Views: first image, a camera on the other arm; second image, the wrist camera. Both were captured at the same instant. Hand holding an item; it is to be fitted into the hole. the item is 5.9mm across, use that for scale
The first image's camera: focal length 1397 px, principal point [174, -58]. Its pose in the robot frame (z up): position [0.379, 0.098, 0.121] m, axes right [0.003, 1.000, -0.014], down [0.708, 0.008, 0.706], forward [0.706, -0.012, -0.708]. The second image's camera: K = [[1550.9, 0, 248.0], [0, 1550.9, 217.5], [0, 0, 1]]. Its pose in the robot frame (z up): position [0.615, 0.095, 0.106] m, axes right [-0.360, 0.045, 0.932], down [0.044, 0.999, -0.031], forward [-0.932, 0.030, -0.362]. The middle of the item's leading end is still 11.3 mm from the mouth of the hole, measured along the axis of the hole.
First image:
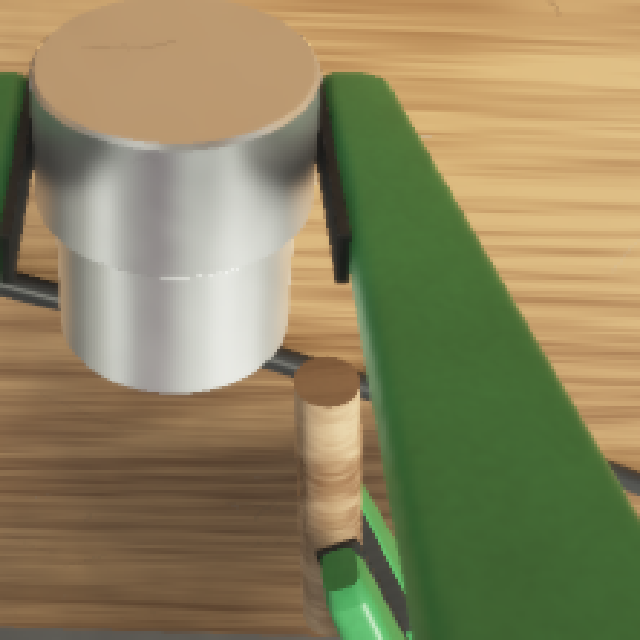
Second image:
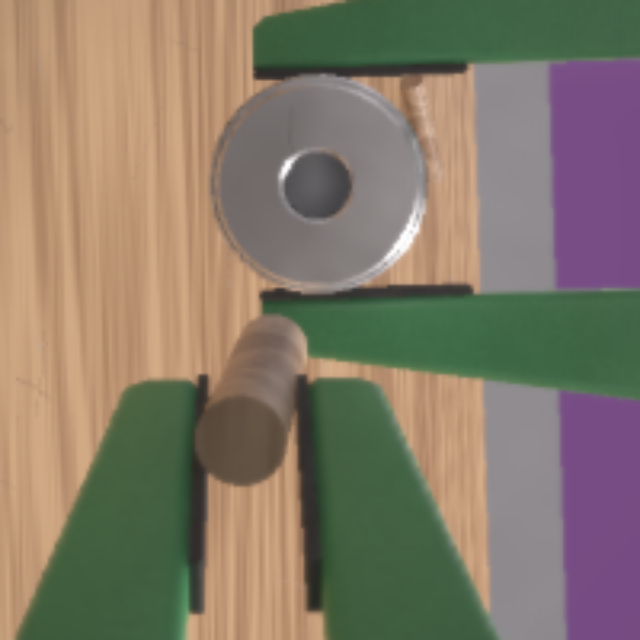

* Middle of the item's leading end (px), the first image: [326, 381]
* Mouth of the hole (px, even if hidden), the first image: [174, 313]
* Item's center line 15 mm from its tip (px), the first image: [329, 498]
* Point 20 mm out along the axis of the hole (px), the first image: [174, 489]
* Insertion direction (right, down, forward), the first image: [0.00, -0.90, -0.44]
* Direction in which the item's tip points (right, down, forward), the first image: [-0.07, -0.88, -0.48]
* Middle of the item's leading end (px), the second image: [272, 349]
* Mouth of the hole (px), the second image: [317, 185]
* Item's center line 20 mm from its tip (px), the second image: [254, 402]
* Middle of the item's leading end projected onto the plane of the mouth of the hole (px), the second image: [275, 335]
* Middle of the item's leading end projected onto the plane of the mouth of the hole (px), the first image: [333, 280]

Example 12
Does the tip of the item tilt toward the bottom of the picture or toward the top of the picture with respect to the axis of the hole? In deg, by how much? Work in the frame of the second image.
4° up

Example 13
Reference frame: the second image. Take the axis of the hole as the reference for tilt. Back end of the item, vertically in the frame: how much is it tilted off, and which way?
4°, down

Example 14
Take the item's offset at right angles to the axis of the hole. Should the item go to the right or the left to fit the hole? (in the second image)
It should go to the right.

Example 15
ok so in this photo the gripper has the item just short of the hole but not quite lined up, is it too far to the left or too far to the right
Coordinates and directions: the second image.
too far to the left

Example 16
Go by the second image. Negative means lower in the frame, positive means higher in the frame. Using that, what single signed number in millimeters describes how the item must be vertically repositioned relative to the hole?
+13.6 mm

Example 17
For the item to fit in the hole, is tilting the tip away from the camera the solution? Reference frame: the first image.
Yes

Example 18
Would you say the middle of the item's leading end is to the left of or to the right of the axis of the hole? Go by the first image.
Right

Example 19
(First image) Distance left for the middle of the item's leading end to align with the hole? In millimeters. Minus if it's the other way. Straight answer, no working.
+13.1
